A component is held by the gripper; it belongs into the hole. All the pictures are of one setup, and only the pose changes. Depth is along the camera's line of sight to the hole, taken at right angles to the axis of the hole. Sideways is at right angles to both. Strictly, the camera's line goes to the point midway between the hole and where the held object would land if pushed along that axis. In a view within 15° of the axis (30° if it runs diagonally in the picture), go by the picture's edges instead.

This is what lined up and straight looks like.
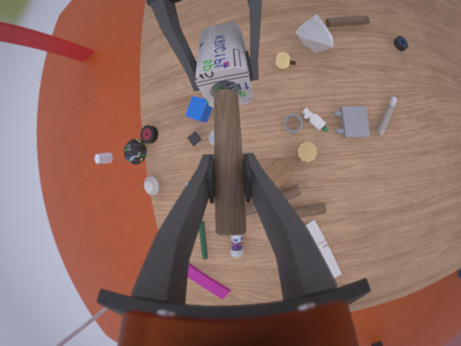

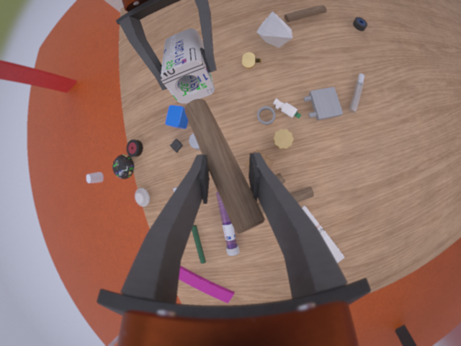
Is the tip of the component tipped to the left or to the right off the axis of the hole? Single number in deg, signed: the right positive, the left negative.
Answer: -13

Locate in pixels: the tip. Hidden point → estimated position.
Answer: (195, 106)

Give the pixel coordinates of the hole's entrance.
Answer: (188, 85)

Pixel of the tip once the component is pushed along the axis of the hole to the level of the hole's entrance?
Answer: (193, 83)

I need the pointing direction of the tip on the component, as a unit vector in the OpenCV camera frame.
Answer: [-0.39, -0.84, 0.37]

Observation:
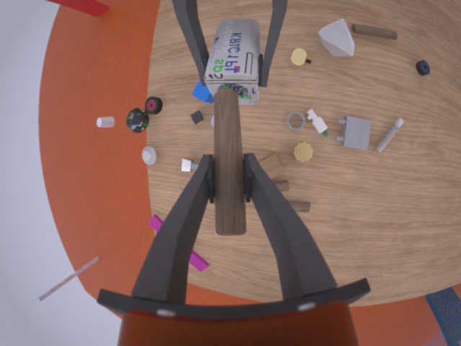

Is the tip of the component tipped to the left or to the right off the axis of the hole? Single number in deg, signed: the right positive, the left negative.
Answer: -9

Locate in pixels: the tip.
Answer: (225, 95)

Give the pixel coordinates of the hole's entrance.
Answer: (232, 92)

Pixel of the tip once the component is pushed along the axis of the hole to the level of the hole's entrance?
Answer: (226, 89)

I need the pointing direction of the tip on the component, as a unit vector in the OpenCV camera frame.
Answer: [-0.03, -0.96, 0.27]

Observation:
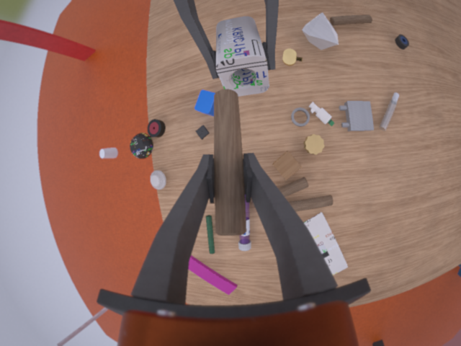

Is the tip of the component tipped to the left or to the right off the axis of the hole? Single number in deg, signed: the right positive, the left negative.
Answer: 0

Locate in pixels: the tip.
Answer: (225, 95)

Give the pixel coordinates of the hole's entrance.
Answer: (244, 79)

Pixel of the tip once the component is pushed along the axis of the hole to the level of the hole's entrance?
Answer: (225, 80)

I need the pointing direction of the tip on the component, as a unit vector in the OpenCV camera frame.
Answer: [-0.03, -0.96, 0.27]

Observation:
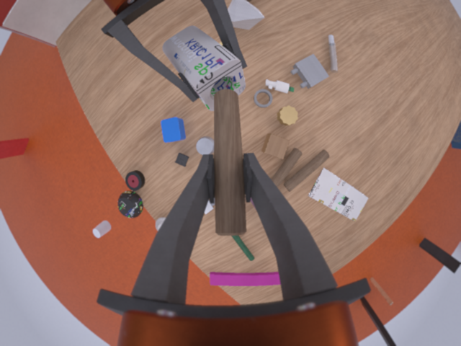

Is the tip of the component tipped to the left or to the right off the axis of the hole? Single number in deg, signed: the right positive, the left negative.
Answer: 29

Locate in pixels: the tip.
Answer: (225, 95)

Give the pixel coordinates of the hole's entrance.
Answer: (223, 88)

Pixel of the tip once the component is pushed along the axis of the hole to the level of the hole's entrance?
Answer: (221, 90)

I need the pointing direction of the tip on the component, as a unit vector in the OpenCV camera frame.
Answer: [-0.03, -0.96, 0.27]

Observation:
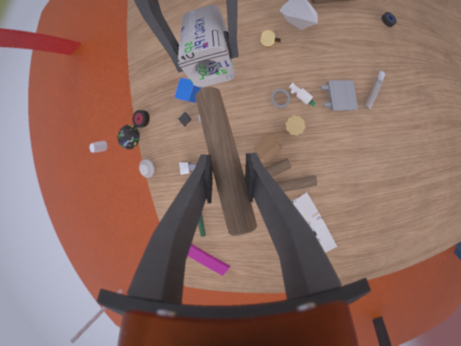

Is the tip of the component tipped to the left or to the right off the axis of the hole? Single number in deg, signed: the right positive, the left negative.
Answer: -9

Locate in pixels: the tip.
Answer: (207, 93)

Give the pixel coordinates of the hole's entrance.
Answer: (207, 70)

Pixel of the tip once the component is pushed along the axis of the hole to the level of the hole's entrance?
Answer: (206, 67)

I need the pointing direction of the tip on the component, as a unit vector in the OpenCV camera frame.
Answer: [-0.25, -0.95, 0.17]

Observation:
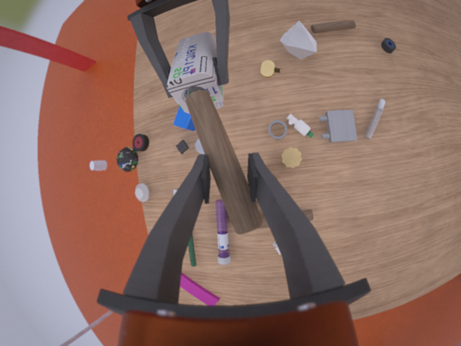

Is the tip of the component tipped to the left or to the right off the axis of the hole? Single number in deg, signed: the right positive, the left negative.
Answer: -21

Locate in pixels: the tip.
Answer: (197, 96)

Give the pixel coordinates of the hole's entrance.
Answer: (196, 96)

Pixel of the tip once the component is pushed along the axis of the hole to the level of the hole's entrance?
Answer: (198, 86)

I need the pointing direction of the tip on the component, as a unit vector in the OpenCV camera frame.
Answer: [-0.37, -0.91, 0.18]

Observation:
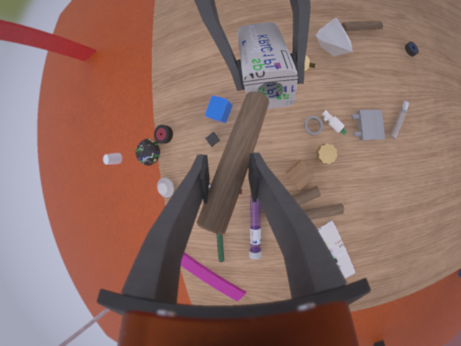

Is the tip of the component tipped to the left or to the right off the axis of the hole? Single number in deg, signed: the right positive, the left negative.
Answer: 21

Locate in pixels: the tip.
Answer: (257, 98)

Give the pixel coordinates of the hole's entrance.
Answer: (271, 92)

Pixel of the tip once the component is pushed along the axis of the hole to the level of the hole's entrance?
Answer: (257, 95)

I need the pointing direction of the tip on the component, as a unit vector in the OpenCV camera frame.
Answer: [0.34, -0.91, 0.24]
